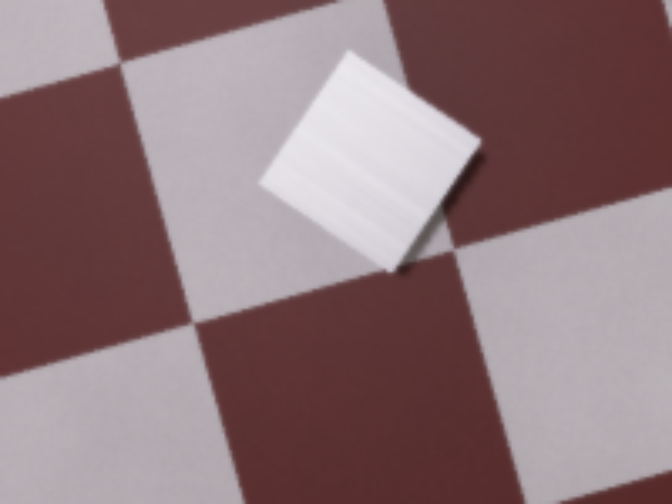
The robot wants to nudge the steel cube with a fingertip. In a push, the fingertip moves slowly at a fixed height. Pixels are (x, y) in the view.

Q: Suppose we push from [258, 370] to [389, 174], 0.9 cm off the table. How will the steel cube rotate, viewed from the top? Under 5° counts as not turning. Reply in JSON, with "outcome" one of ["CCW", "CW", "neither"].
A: {"outcome": "CCW"}

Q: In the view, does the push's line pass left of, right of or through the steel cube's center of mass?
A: Right of it

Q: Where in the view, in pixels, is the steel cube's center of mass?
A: [370, 160]

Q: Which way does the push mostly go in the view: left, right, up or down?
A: up
